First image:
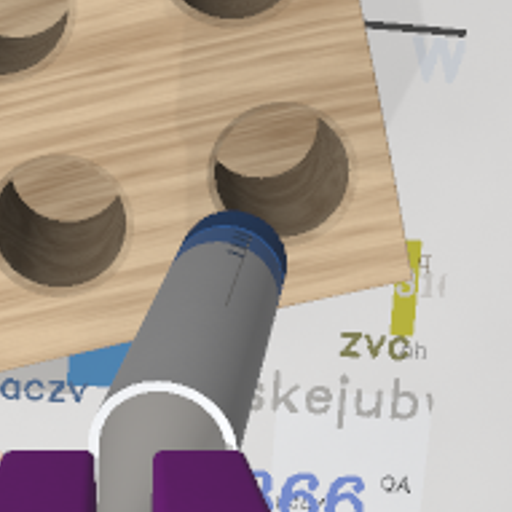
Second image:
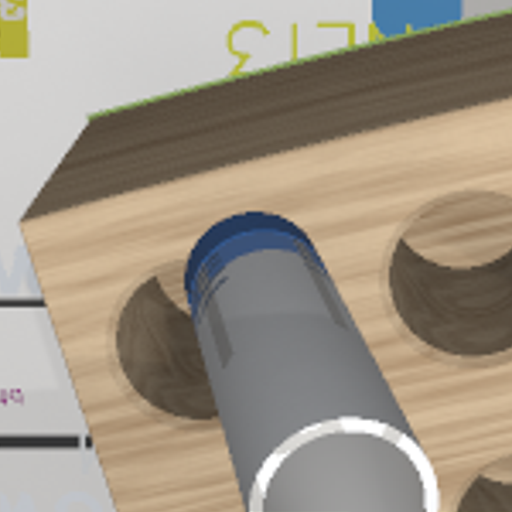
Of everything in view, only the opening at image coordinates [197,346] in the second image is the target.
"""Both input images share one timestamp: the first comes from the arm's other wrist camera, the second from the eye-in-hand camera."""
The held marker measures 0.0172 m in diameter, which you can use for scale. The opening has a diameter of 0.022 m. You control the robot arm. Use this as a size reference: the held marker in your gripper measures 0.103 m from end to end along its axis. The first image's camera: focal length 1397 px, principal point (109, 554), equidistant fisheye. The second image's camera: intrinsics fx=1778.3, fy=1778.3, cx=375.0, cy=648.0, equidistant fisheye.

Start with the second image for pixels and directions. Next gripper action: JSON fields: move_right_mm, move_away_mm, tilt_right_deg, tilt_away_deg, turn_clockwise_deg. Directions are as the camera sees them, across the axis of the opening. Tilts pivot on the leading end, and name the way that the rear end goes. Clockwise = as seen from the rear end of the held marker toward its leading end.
{"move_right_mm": -4.4, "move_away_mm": 14.0, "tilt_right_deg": -10, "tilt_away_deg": 3, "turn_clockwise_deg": 0}
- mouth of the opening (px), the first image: (283, 175)
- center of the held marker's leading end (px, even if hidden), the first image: (234, 260)
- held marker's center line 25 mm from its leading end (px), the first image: (213, 313)
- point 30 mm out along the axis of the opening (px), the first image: (305, 228)
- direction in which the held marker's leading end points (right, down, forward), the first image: [0.20, -0.50, 0.85]
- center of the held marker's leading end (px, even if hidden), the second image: (252, 275)
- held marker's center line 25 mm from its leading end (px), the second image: (278, 340)
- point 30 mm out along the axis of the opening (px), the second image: (171, 435)
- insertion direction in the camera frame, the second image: [0.01, -0.50, 0.87]
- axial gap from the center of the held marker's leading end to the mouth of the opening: 8 mm
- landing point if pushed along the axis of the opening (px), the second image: (256, 257)
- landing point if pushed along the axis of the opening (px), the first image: (230, 245)
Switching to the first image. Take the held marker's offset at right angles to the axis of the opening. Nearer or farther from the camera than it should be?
farther
